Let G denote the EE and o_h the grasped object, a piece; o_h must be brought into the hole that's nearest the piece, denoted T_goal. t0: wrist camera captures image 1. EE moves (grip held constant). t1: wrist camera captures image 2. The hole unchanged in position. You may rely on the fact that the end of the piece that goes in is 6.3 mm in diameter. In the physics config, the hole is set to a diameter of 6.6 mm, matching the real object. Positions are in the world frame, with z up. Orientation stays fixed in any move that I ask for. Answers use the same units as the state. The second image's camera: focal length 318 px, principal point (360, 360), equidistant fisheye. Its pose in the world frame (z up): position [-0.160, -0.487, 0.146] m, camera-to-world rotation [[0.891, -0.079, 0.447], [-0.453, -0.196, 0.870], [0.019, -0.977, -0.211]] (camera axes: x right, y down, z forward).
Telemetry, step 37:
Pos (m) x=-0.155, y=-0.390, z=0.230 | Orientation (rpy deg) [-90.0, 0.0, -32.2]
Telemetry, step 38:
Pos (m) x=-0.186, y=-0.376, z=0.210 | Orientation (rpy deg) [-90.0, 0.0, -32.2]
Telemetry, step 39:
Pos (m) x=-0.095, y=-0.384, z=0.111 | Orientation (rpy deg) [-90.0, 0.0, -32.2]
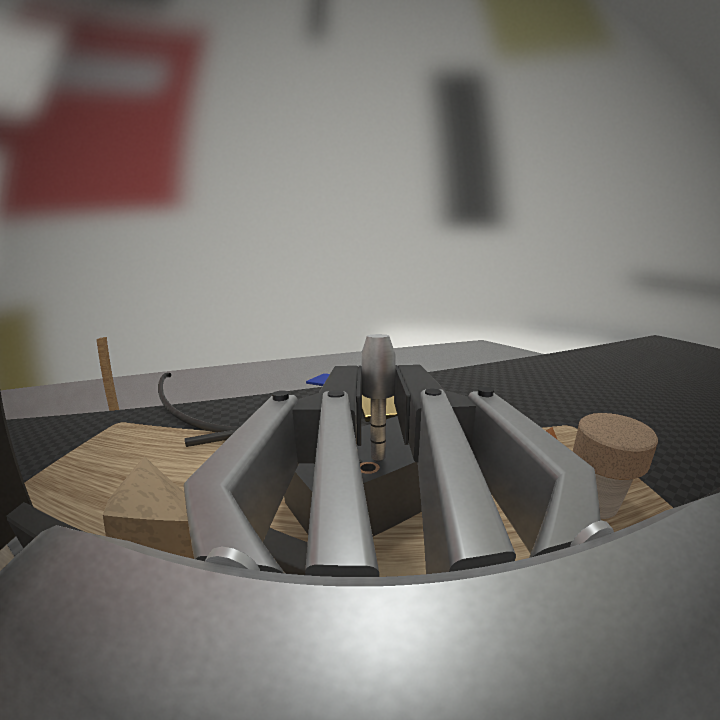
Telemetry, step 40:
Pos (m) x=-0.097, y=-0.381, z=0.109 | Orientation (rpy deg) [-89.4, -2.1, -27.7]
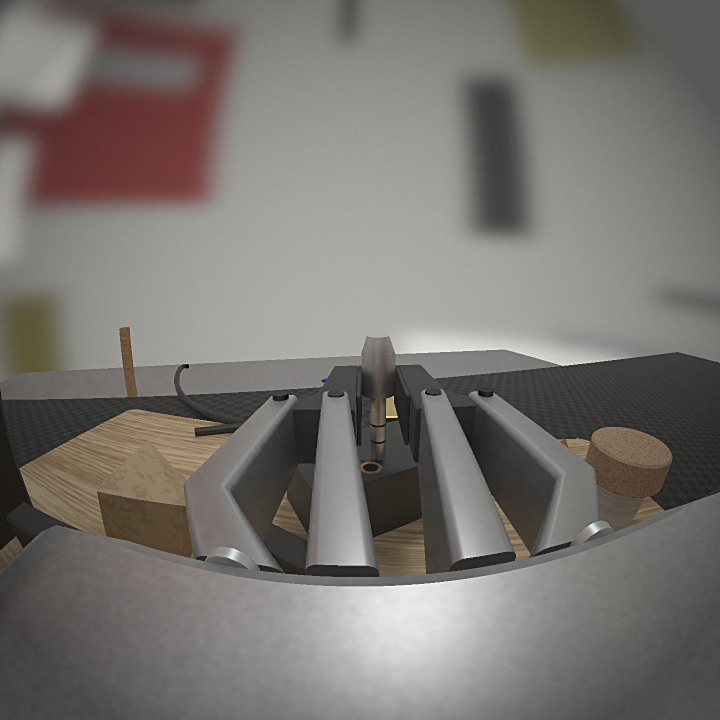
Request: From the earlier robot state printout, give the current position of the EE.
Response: x=-0.097, y=-0.381, z=0.109

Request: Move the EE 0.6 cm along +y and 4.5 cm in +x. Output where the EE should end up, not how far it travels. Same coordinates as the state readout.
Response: x=-0.052, y=-0.375, z=0.109

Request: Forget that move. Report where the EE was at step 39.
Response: x=-0.095, y=-0.384, z=0.111

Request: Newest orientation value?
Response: [-89.4, -2.1, -27.7]
